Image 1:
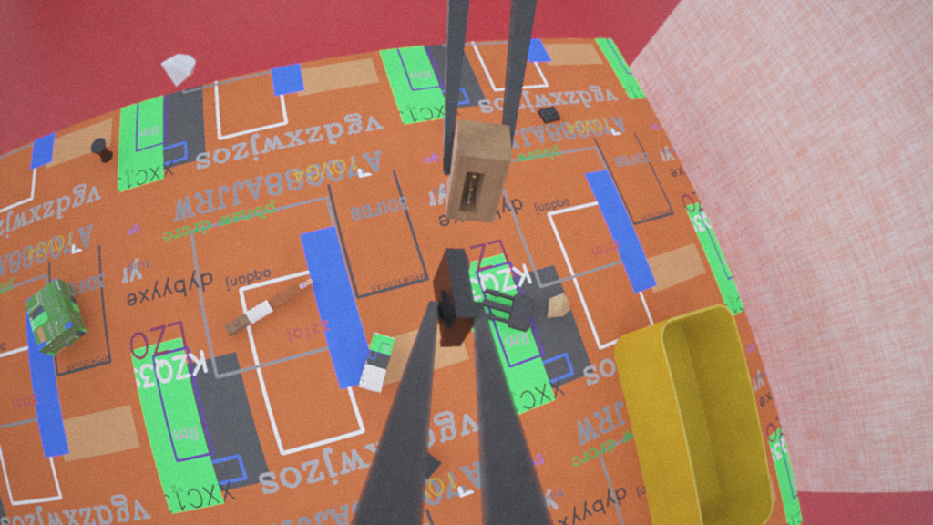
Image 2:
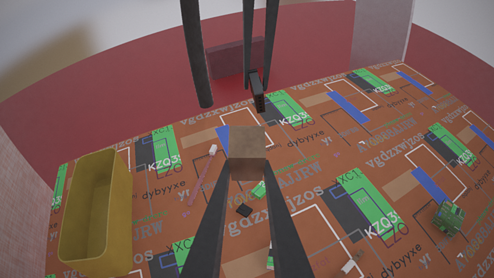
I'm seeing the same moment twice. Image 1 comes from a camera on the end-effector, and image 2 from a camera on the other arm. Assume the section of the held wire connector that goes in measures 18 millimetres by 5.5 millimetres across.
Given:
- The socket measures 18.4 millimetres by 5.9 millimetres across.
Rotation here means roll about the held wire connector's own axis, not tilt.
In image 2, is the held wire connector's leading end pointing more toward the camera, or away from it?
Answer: toward
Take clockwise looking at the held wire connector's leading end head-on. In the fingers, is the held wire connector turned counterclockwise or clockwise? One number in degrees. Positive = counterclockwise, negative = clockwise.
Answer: 14
